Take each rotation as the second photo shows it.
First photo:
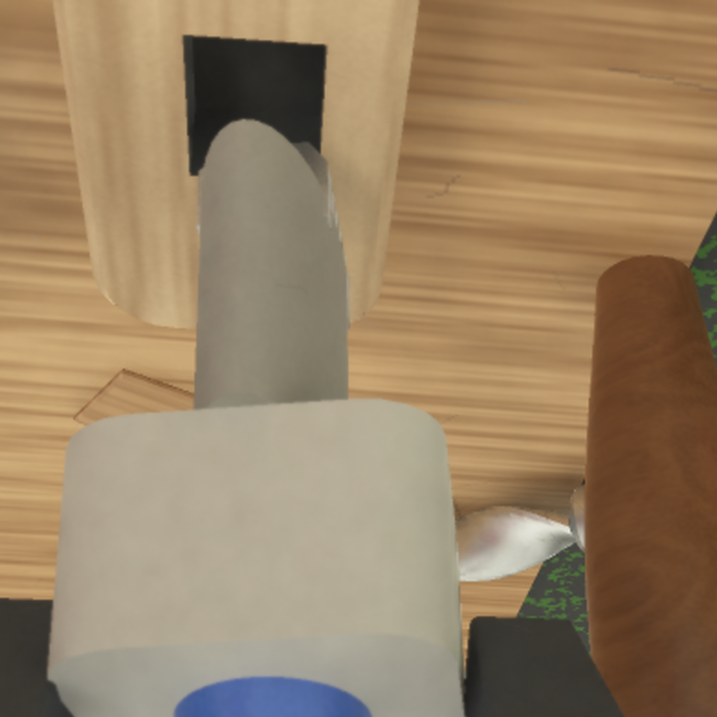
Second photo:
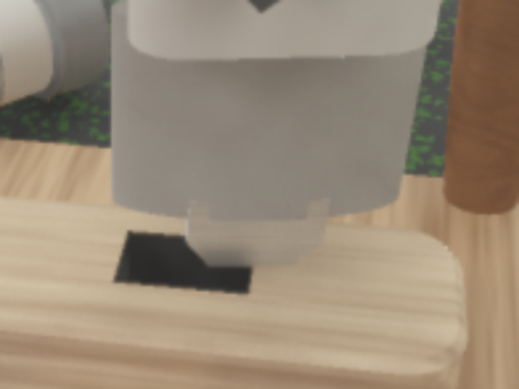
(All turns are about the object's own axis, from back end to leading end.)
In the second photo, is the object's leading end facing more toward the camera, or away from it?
Away
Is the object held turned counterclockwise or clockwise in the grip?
Counterclockwise
